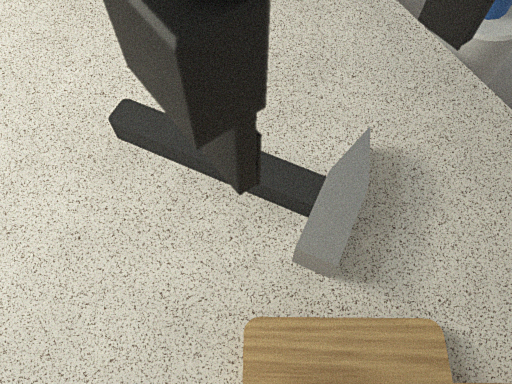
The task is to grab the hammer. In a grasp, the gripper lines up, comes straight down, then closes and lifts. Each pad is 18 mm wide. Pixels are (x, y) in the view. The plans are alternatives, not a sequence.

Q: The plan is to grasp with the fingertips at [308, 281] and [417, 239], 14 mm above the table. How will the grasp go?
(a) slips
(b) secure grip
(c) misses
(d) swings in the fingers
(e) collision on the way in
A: a

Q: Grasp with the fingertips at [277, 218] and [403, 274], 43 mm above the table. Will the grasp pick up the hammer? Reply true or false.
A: false

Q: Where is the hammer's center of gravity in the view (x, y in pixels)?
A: [324, 202]
